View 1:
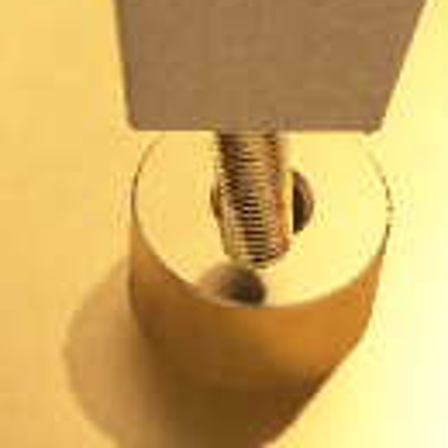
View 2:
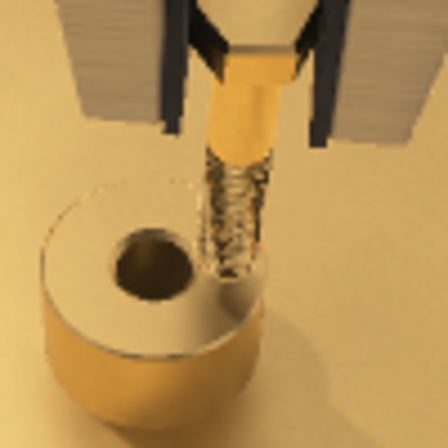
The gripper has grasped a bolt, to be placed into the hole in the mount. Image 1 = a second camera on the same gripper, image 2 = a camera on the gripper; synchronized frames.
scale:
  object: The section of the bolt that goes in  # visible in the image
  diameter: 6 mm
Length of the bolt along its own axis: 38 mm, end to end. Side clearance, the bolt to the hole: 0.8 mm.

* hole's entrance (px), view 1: (262,200)
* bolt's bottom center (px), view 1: (256,240)
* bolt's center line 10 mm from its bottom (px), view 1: (252,167)
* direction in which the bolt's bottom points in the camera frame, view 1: [0.04, 0.50, 0.86]
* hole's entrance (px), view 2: (154,264)
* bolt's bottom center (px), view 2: (225,256)
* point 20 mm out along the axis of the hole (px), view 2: (157,127)
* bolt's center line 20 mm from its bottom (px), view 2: (240,136)
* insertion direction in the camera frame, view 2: [-0.06, 0.53, 0.84]
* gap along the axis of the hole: 4 mm
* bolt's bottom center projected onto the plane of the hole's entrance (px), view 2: (223,278)
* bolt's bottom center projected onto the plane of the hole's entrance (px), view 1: (253,266)
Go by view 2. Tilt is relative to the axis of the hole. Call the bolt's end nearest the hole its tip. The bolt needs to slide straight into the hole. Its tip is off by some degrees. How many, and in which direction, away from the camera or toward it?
6 degrees, away from the camera.
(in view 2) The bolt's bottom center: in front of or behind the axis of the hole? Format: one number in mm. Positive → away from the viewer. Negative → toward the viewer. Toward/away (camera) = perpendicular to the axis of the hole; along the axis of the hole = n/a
-1
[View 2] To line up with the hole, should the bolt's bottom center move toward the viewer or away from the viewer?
away
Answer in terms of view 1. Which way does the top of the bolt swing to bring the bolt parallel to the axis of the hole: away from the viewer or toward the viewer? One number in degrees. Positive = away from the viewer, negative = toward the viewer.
+2
